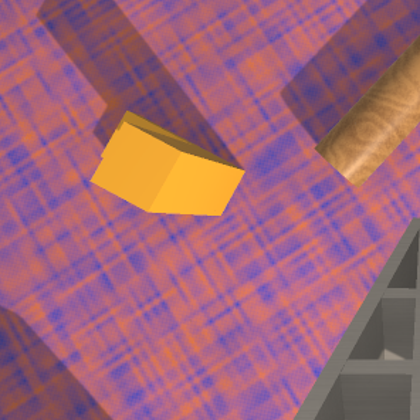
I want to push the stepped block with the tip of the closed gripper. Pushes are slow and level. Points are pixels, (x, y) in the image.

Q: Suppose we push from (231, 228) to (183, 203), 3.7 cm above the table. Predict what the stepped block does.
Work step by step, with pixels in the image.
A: In the image, it goes mostly left.
The center of mass is at (173, 170). Projected to the push's height, it's at (167, 169).
The push's line passes below the center of mass.
Pushing left, below the center of mass, turns it clockwise.
Answer: It slides, and turns clockwise by about 5° (seen from above).
